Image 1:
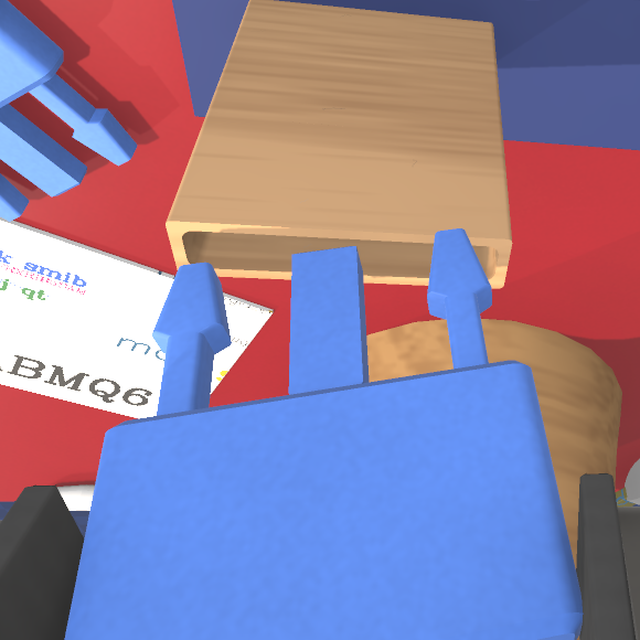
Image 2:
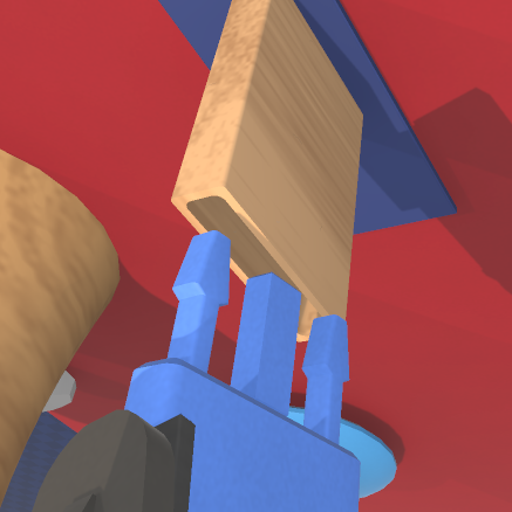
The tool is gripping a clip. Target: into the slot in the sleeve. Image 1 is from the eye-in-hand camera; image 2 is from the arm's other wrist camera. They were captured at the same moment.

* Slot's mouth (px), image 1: (346, 257)
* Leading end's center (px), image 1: (328, 259)
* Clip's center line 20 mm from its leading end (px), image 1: (331, 442)
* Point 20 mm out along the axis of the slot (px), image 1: (324, 423)
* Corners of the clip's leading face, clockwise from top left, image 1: (176, 265), (464, 227), (467, 253), (191, 291)
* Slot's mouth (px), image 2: (264, 272)
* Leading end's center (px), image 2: (274, 282)
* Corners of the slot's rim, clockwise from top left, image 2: (182, 203), (220, 193), (334, 331), (300, 336)
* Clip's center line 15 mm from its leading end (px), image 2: (259, 400)
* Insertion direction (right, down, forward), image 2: [0.14, -0.68, 0.72]
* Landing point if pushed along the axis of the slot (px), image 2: (278, 262)
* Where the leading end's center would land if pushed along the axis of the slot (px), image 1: (331, 237)
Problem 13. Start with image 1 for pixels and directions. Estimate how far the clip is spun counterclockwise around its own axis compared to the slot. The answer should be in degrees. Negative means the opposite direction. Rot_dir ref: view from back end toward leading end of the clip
9
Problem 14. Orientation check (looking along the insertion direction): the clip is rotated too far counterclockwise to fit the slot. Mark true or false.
True
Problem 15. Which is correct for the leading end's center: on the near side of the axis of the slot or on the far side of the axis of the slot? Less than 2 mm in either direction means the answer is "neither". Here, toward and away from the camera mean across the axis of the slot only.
Near side
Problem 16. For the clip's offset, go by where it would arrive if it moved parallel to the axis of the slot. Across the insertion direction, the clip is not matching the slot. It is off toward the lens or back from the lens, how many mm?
Toward the lens, 3 mm.
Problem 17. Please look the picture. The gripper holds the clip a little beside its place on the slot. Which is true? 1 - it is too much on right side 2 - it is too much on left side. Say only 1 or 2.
2
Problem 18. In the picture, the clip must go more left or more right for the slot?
More right
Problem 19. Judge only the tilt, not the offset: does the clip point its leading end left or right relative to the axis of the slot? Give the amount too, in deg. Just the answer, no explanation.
7° left
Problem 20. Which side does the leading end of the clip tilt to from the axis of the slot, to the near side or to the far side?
Near side
